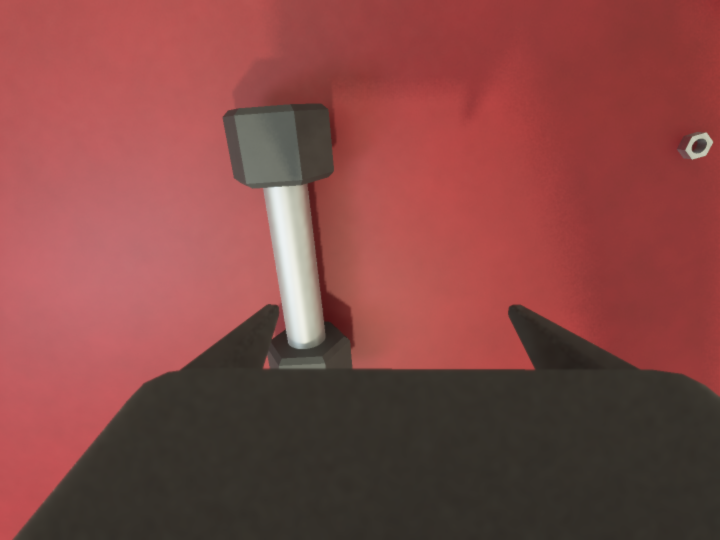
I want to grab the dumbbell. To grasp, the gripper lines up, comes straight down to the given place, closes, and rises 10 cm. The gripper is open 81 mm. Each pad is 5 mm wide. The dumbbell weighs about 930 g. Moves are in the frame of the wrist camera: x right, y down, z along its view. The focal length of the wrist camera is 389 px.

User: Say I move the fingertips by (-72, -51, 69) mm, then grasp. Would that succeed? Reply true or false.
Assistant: false

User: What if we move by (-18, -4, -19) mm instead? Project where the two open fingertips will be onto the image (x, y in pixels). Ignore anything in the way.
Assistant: (207, 301) and (472, 301)

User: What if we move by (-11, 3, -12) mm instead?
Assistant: (238, 322) and (489, 323)
